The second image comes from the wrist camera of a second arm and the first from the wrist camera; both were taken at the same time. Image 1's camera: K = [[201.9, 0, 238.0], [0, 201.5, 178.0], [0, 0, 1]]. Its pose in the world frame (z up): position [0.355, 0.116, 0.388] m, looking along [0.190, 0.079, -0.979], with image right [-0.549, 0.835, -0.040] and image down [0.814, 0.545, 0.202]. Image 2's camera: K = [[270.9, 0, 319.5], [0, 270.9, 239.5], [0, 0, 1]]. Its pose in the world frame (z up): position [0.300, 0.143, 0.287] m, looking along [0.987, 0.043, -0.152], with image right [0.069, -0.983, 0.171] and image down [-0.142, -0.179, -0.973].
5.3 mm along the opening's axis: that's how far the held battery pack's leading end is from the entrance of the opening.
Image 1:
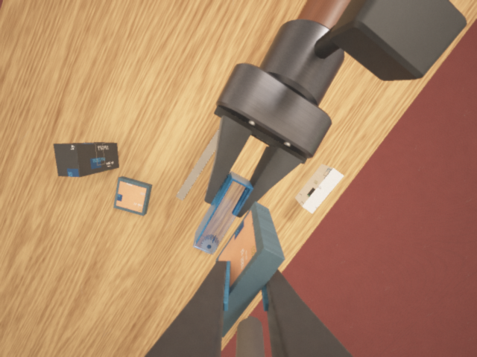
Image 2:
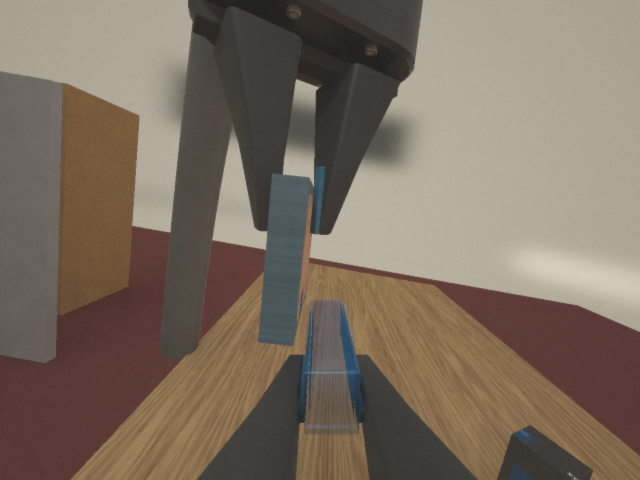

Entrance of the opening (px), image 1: (222,218)
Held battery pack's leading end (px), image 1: (241,234)
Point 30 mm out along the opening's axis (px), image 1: (223,239)
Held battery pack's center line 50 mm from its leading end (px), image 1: (241,279)
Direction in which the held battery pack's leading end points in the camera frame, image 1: [0.01, -0.28, 0.96]
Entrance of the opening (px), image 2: (328,326)
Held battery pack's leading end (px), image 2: (287,312)
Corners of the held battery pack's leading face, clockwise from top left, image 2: (284,292), (305,294), (292,346), (257,342)
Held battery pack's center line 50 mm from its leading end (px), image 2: (297,211)
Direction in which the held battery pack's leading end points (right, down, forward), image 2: [-0.10, 0.99, 0.10]
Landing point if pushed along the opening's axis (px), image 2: (287,322)
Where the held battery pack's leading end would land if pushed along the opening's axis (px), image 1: (240,231)

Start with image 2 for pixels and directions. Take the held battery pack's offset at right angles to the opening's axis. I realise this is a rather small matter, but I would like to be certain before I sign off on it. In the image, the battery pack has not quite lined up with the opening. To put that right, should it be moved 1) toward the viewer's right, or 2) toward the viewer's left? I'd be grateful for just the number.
1

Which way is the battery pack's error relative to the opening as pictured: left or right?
Left

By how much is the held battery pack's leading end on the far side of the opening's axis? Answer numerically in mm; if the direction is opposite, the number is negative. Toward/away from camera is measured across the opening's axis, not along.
4.5

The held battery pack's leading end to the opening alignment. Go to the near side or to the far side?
Near side

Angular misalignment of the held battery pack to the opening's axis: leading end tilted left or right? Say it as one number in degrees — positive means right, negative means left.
-6.1

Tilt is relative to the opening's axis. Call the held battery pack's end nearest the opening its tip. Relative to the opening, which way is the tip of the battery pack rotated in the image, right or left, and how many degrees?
Left, 6.1 degrees

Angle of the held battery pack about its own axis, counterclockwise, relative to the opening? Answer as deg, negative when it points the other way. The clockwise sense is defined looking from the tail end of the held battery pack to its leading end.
-1.4

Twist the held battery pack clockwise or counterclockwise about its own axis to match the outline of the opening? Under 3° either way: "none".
none

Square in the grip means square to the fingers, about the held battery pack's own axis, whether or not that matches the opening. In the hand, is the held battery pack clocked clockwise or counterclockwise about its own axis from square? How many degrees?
Clockwise, 30.4°

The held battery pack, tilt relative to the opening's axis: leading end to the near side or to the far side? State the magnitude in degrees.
Near side, 1.9°

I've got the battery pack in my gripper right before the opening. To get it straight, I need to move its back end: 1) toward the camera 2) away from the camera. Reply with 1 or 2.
1

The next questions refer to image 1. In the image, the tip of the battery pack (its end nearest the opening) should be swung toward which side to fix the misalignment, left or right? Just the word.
left

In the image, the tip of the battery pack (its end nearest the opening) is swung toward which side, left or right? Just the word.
right
